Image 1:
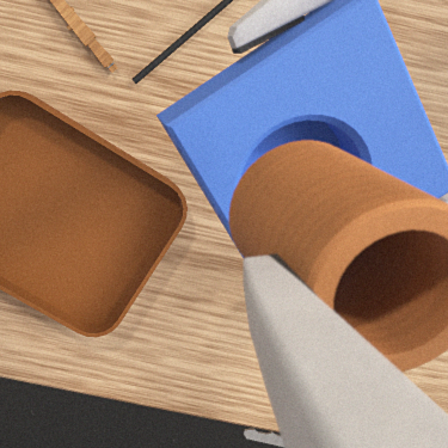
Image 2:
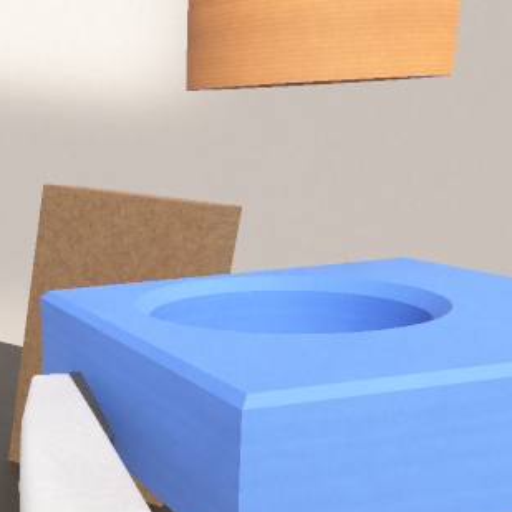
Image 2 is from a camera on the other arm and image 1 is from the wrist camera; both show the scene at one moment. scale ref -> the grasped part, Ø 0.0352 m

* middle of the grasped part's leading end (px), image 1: (297, 210)
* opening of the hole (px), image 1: (303, 185)
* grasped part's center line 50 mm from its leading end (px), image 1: (394, 290)
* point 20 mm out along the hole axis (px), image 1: (331, 205)
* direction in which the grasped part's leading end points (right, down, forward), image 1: [-0.08, -0.40, 0.91]
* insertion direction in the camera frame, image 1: [-0.07, -0.41, 0.91]
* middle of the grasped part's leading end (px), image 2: (313, 83)
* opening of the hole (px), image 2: (285, 300)
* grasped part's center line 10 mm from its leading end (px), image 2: (317, 7)
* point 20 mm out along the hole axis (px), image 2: (292, 153)
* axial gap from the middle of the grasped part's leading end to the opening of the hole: 29 mm
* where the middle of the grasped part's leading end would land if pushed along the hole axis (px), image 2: (302, 284)
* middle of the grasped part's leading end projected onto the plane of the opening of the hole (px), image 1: (262, 180)

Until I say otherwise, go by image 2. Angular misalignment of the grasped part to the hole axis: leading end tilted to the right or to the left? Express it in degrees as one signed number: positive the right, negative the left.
0

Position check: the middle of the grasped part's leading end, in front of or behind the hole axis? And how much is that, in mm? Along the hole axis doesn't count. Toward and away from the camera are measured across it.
behind, 13 mm

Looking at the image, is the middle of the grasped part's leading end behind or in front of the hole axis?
behind

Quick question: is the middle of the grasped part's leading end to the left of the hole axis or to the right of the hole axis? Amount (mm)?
right, 2 mm

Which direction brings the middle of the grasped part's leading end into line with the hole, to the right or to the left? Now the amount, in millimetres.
left, 2 mm
